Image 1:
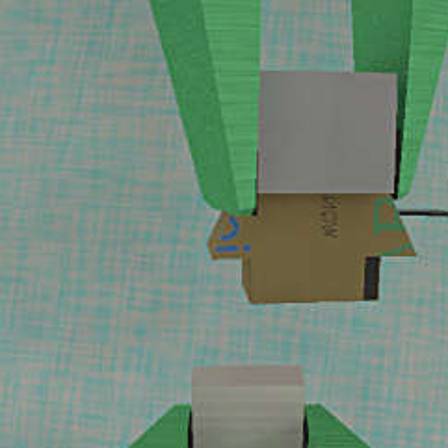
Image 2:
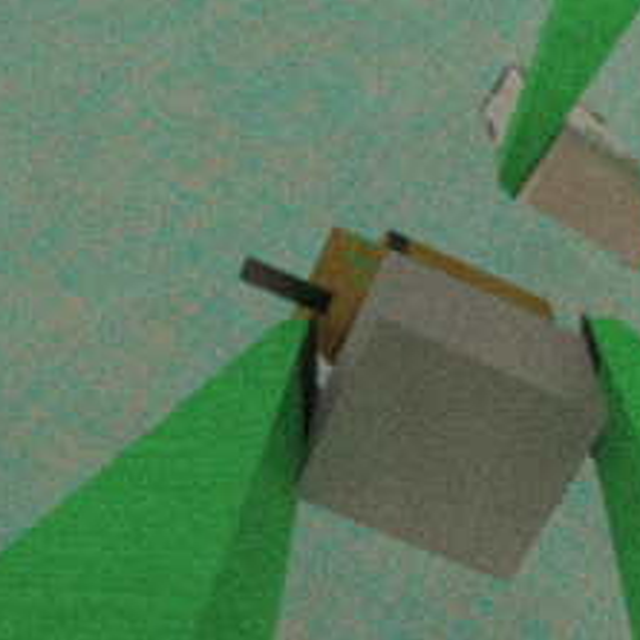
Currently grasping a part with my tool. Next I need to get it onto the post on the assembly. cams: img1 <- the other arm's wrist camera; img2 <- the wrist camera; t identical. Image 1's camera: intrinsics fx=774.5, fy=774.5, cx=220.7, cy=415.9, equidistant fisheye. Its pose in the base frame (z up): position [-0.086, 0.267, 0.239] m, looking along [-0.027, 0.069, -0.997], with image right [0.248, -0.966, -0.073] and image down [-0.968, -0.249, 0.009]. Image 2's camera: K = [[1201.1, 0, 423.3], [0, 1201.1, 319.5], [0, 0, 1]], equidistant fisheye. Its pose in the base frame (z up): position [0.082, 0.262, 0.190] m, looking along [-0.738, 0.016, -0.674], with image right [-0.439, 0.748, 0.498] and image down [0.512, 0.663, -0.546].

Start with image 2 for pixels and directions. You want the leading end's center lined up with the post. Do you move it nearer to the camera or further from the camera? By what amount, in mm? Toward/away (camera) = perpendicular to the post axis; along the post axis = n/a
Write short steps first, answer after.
Image 2: leading end at (449, 309), post at (599, 212)
Image 1: leading end at (308, 292), post at (247, 375)
Let g be the gap along the axis, d the offset away from image 2's camera, and s the offset to the right in image 2
s ≈ -27.3 mm
In image 2 it looks 1.3 mm out along the axis: 0.28 g + 0.93 d + 0.24 s = 1.3
In image 1 it looks 18.6 mm out along the axis: 0.91 g + 0.28 d - 0.32 s = 18.6
Solving: g = 9.1 mm, d = 5.7 mm
Answer: Nearer, 5.7 mm
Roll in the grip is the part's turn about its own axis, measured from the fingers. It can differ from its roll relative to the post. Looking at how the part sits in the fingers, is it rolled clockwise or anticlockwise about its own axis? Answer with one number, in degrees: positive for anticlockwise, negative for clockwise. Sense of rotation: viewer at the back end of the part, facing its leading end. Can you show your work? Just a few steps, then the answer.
Across its leading end, its midline runs from (365, 272) to (531, 346)
Square in the fingers, that would run from (357, 310) to (541, 309)
So it's rolled about 26° clockwise
Answer: -26
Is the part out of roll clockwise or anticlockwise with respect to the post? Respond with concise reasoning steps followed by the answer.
Across its leading end, its midline runs from (365, 272) to (531, 346)
Matched to the post, that would run from (369, 264) to (526, 353)
So it's rolled about 6° anticlockwise
Answer: Anticlockwise
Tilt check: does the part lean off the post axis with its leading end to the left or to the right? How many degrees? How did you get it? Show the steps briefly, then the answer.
Leading end at (449, 309)
30 mm back along its center line: (448, 390)
If it were straight, that would be at (454, 382)
The difference has a component of 8.0 px to the left
At about 7.5 px/mm, that's 8.0 / 7.5 = 1.1 mm
Its back end leans asin(1.1 / 30) = 2° that way, so its leading end points to the right
Answer: Right, 2°
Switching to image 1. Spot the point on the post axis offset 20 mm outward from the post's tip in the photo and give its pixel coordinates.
(247, 280)
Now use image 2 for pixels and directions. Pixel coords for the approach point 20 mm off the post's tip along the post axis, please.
(619, 245)
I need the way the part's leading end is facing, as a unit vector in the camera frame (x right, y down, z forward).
[0.02, -0.37, 0.93]
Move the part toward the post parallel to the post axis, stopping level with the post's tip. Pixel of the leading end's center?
(447, 291)
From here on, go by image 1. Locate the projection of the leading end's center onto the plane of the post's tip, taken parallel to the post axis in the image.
(307, 331)
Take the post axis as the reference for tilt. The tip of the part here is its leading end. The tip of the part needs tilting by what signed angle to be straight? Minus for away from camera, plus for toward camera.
-3°
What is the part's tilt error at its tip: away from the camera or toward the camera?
The tip is off by 3° toward the camera.
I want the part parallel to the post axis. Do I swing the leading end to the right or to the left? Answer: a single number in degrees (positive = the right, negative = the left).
0
